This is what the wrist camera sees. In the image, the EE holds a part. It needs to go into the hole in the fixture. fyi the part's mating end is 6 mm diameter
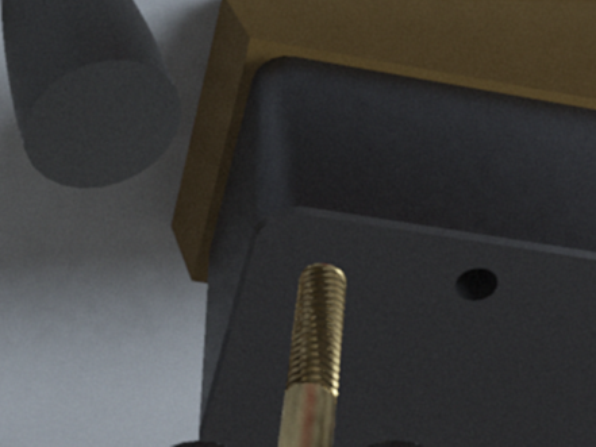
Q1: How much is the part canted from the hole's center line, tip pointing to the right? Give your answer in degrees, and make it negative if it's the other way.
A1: 10
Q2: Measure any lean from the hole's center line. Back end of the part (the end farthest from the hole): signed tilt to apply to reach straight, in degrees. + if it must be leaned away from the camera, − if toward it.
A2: -5°
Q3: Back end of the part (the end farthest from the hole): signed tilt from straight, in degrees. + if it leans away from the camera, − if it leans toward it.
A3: 5°
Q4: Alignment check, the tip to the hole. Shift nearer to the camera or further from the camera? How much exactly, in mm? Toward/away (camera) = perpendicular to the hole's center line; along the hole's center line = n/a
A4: further, 16.8 mm
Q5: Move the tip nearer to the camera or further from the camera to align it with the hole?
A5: further
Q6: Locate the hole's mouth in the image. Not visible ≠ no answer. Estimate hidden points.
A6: (476, 284)
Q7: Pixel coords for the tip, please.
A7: (323, 278)
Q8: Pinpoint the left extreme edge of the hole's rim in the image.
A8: (455, 288)
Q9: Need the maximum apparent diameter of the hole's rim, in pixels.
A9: 44 px
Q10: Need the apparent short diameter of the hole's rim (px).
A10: 32 px
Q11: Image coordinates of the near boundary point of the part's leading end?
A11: (318, 262)
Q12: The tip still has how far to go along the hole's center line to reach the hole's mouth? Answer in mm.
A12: 10.9 mm
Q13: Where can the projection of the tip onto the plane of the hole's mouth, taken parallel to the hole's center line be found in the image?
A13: (318, 219)
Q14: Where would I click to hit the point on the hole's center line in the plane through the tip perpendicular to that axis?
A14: (493, 345)
